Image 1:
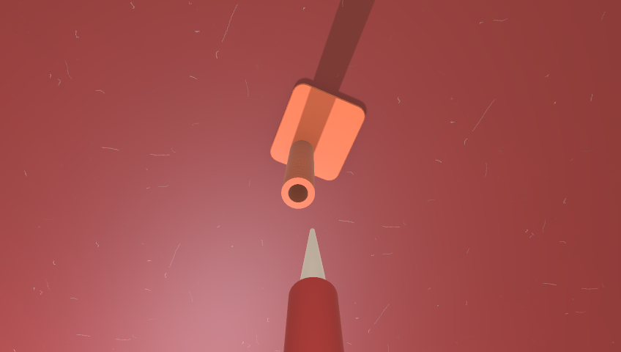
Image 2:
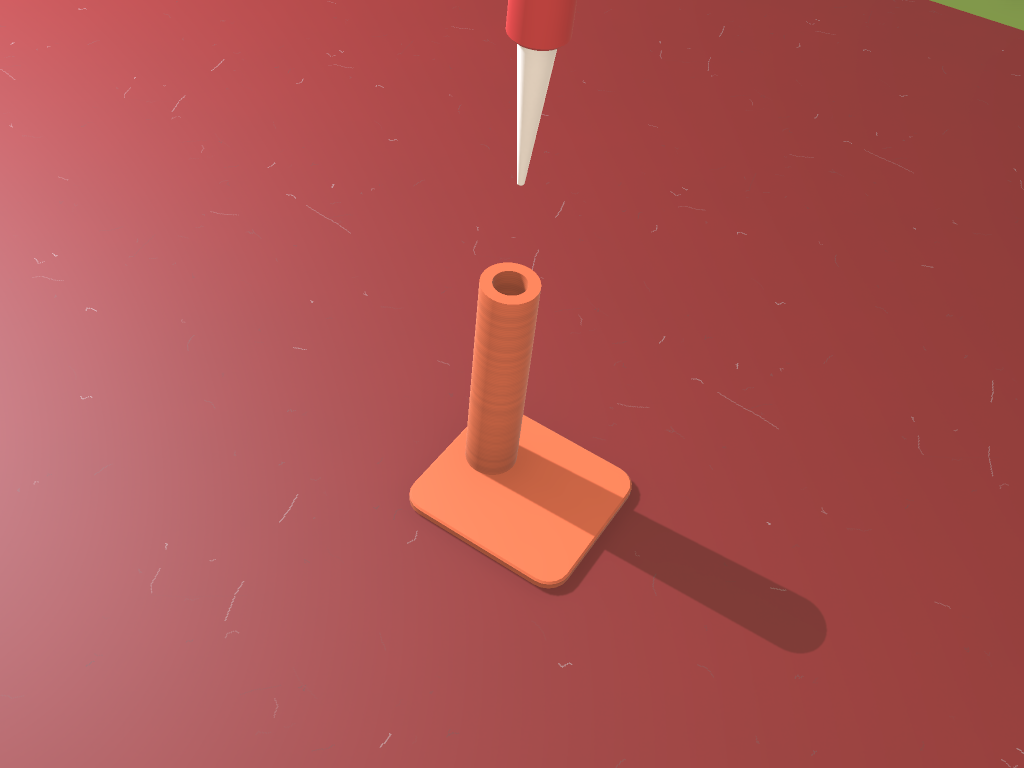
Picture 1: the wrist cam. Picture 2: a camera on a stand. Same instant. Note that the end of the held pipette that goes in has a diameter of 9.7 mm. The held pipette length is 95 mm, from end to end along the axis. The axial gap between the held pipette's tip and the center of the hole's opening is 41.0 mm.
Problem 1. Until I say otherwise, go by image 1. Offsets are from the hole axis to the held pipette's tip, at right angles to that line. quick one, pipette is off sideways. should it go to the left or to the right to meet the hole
to the left
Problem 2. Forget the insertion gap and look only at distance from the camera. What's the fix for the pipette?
Move it away from the camera.
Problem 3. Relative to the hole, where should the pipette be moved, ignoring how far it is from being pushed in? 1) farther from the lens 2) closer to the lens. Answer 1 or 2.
1
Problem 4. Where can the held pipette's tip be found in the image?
[312, 230]
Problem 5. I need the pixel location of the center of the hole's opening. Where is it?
[298, 193]
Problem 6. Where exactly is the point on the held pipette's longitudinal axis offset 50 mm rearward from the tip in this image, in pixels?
[313, 316]
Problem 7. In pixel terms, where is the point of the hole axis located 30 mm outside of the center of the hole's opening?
[295, 219]
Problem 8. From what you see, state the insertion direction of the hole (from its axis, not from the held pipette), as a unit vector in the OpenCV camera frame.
[0.00, -0.34, 0.94]
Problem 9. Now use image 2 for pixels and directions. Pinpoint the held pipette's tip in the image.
[520, 183]
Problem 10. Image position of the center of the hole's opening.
[510, 283]
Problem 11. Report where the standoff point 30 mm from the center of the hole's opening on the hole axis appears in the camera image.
[519, 199]
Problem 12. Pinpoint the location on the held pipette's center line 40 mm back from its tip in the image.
[537, 39]
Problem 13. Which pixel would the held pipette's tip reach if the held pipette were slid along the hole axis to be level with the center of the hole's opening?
[507, 300]
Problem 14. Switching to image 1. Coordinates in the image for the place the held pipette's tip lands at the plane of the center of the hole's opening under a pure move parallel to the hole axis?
[311, 192]
